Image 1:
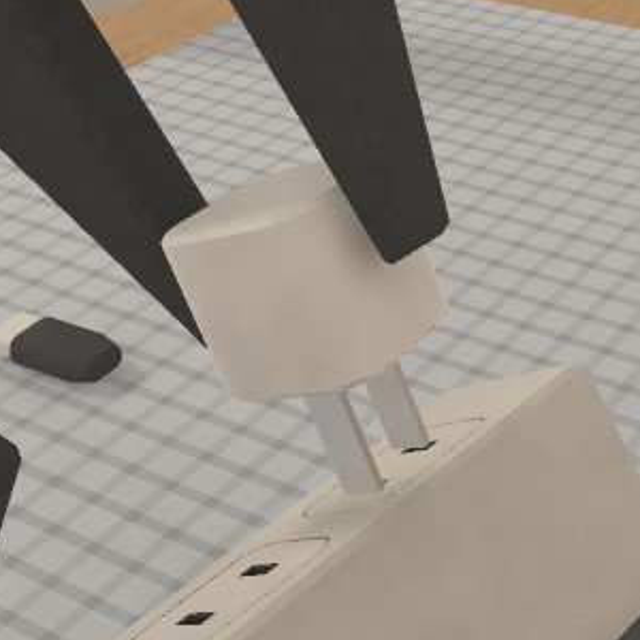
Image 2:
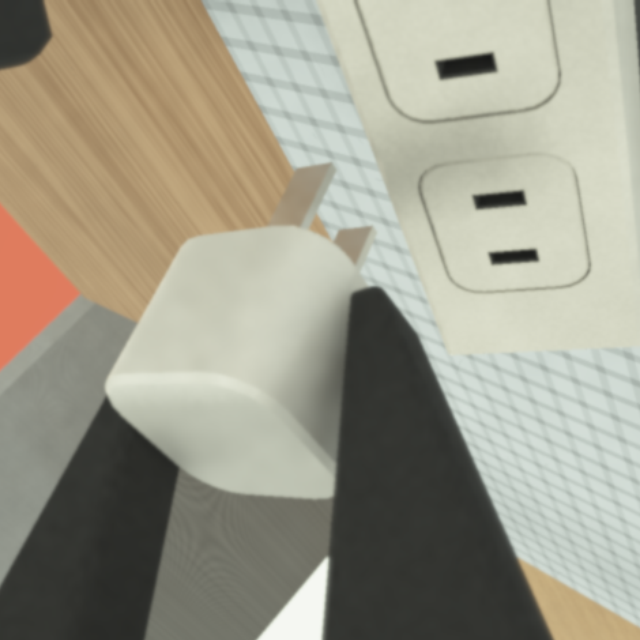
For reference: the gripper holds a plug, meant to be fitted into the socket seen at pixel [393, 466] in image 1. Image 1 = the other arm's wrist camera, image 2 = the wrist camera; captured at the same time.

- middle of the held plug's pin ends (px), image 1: [389, 469]
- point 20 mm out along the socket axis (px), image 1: [337, 360]
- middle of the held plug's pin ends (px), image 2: [338, 199]
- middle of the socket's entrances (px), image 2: [506, 229]
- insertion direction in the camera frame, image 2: [0.15, -0.83, 0.53]
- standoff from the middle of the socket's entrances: 6.6 mm
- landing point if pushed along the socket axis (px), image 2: [346, 168]
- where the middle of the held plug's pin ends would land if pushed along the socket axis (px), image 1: [410, 507]
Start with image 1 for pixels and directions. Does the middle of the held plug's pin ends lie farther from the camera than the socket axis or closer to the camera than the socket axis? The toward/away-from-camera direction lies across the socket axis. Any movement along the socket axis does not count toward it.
closer
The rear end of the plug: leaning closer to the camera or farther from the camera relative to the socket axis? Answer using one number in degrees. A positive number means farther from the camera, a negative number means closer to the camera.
-8
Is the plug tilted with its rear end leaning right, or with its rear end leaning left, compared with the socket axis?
right
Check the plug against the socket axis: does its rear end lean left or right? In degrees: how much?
right, 5°
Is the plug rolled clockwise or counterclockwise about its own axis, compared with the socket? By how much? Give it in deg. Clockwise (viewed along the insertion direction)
counterclockwise, 11°
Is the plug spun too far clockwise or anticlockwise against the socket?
anticlockwise
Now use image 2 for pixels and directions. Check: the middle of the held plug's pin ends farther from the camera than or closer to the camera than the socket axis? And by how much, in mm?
closer, 6.9 mm
